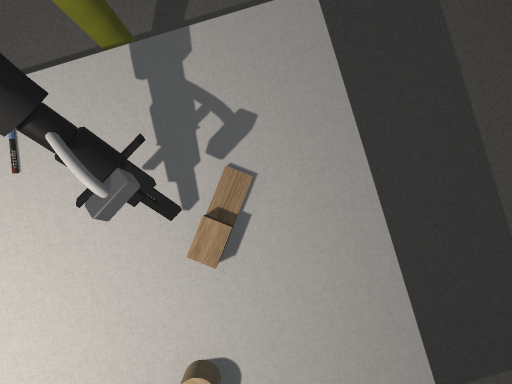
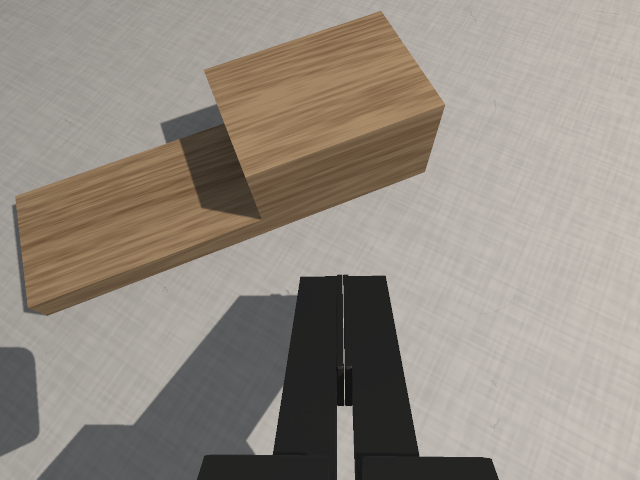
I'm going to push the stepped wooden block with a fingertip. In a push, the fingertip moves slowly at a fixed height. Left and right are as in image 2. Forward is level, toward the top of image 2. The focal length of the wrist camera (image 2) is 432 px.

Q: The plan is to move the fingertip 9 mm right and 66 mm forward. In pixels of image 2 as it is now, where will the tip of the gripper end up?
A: (361, 124)

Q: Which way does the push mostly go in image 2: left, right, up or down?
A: up

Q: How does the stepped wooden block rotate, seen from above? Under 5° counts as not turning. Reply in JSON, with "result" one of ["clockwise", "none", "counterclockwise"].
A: {"result": "counterclockwise"}
